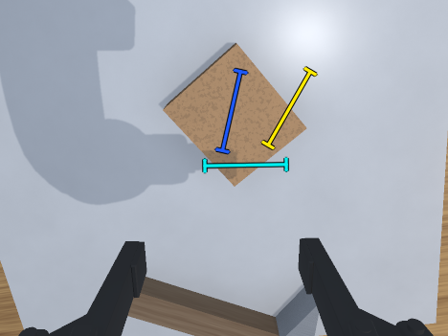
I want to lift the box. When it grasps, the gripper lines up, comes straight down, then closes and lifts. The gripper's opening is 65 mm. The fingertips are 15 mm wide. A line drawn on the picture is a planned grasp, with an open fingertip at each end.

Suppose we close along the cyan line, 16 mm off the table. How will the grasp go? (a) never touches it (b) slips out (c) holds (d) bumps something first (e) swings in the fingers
b
